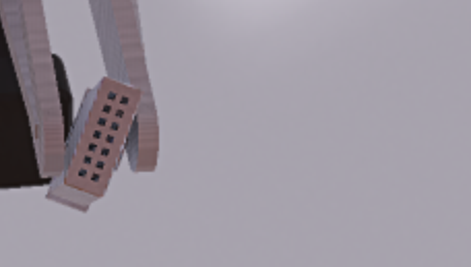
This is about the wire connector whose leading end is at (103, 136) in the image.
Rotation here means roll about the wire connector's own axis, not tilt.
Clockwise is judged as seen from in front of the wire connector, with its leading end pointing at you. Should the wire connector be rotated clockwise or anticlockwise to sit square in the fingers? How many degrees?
anticlockwise, 23°
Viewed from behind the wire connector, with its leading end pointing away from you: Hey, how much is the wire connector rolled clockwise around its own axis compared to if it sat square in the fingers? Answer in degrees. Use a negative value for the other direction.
-23
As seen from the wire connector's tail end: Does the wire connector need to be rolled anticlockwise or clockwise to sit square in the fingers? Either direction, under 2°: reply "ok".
clockwise
